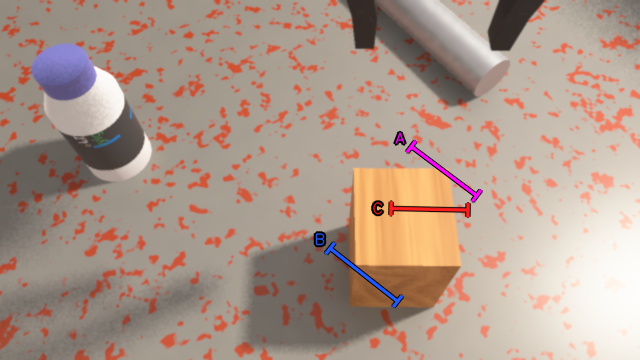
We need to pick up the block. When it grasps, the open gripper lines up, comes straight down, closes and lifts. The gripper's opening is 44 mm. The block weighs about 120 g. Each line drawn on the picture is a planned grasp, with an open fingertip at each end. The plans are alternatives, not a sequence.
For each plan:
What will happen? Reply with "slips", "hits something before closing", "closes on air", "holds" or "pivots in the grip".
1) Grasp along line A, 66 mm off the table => slips
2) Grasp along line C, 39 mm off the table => hits something before closing
